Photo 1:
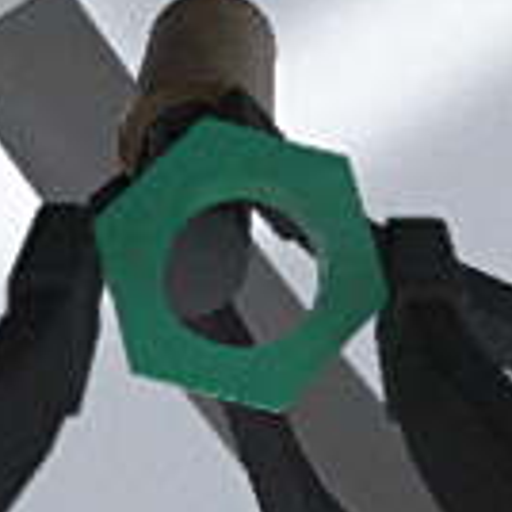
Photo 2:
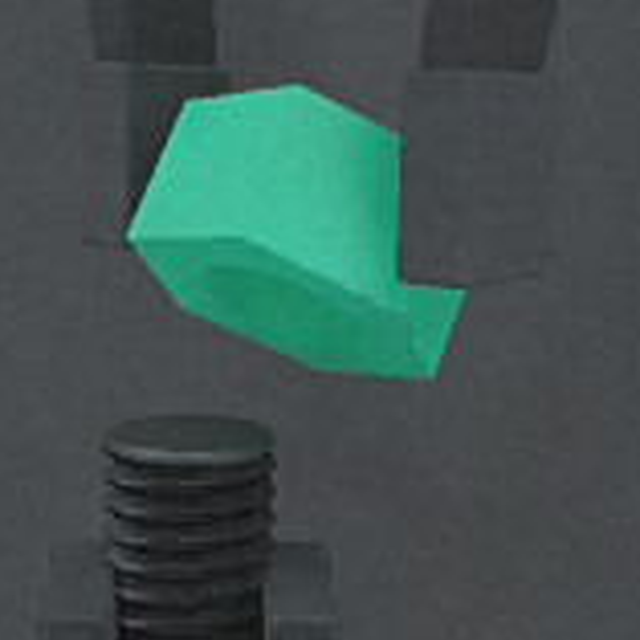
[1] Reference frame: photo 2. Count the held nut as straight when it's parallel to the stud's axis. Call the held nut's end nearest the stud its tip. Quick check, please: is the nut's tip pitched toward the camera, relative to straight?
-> Yes
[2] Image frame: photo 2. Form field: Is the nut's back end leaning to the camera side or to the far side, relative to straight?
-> The back end leans 26° to the far side.
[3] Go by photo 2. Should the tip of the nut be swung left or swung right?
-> It should be swung right.
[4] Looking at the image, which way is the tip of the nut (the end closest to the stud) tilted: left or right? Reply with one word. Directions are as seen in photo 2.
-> left
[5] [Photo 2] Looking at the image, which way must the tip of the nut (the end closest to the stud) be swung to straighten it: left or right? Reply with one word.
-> right
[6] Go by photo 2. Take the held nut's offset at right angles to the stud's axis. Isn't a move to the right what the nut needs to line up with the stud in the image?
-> No
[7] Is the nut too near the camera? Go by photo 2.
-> Yes
